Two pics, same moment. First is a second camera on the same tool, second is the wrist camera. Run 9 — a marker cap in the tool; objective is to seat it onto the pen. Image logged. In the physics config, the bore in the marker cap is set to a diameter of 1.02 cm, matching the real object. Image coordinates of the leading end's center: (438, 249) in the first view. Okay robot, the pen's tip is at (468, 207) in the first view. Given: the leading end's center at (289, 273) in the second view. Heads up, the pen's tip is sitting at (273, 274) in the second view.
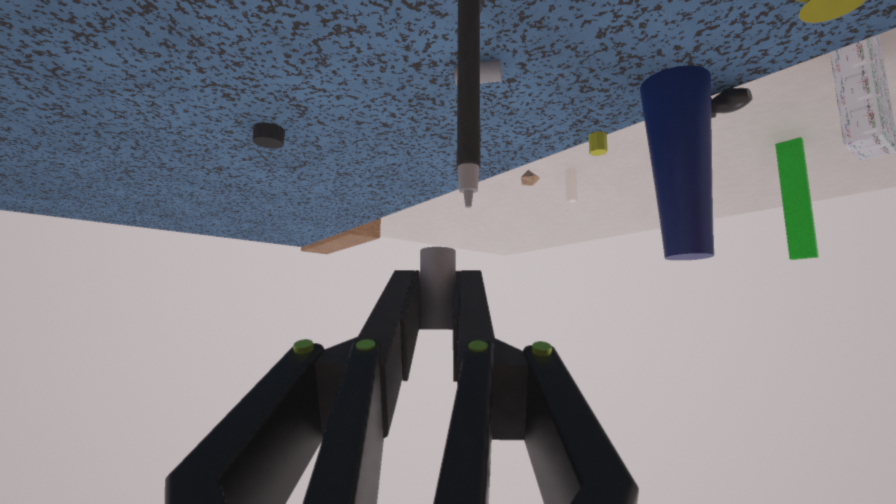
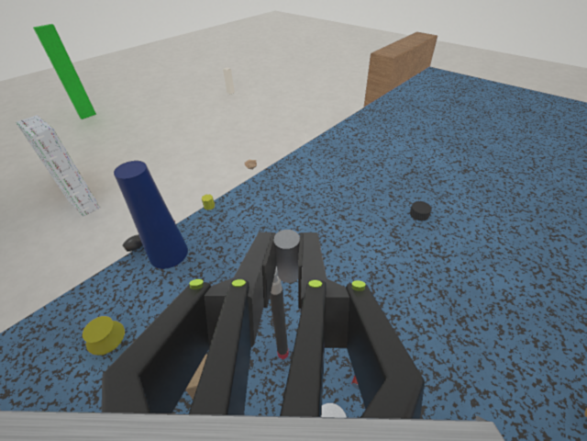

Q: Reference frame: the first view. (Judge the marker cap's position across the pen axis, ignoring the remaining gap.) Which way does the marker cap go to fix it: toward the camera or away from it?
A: Away from the camera, 14.4 mm.
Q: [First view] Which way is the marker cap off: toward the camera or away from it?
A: Toward the camera, 14.4 mm.
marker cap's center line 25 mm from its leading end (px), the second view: (287, 244)
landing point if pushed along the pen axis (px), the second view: (290, 293)
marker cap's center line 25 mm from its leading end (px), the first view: (437, 317)
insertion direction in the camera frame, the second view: [0.02, 0.72, 0.69]
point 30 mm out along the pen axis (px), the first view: (468, 279)
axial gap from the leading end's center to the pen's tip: 20.7 mm
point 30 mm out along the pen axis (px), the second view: (270, 243)
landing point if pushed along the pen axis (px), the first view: (438, 196)
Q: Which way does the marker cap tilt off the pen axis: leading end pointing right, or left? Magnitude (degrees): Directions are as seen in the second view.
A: 0 degrees
